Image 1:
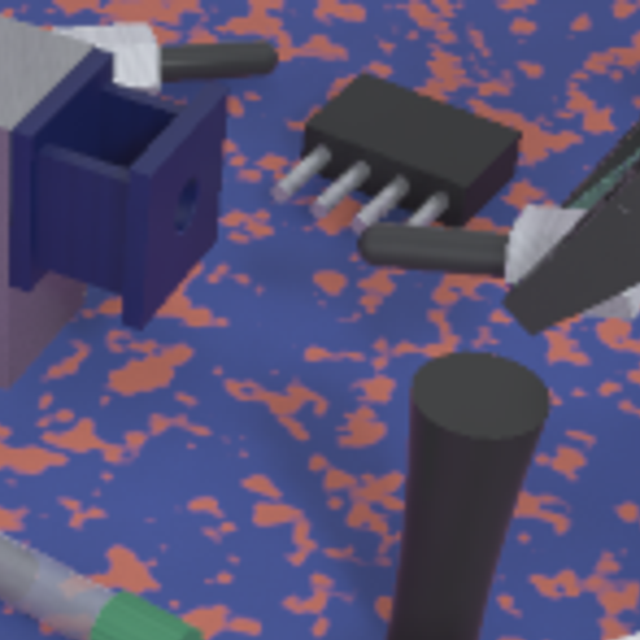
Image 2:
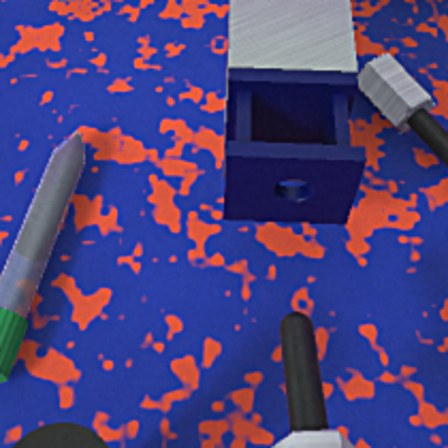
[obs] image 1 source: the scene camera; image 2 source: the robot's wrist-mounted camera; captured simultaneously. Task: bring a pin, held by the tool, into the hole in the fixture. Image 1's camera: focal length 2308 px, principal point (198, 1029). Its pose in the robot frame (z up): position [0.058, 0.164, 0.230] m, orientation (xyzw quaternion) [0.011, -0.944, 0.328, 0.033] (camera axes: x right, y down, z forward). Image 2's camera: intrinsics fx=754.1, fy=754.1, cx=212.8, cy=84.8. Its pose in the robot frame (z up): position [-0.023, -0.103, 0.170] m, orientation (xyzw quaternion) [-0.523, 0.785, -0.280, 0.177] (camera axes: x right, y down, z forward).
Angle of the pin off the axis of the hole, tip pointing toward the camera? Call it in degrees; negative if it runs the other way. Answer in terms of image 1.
-4
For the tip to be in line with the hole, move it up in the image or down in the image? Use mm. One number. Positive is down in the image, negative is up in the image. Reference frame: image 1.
+2.5
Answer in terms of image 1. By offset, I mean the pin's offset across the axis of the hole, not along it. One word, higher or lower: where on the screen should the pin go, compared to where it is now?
lower
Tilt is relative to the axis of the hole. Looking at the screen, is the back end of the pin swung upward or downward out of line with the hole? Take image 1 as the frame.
upward
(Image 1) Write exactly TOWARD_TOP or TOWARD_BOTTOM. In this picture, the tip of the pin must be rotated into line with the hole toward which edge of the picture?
TOWARD_TOP
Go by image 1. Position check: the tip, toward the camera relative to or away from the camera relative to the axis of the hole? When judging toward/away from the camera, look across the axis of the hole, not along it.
toward
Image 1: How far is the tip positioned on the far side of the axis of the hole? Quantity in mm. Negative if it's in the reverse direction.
-2.9
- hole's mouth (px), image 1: (187, 205)
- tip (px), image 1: (358, 242)
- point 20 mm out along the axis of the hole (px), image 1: (307, 244)
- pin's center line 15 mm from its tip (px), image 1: (456, 251)
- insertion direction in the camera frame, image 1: [-0.91, -0.37, 0.21]
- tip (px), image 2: (294, 314)
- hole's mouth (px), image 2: (293, 191)
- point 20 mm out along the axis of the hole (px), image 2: (296, 280)
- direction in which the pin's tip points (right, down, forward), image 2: [-0.03, -0.64, 0.77]
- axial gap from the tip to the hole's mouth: 28.3 mm
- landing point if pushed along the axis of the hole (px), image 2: (290, 181)
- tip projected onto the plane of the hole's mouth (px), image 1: (186, 186)
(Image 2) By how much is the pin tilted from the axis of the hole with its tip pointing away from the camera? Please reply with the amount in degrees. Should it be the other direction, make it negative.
+11
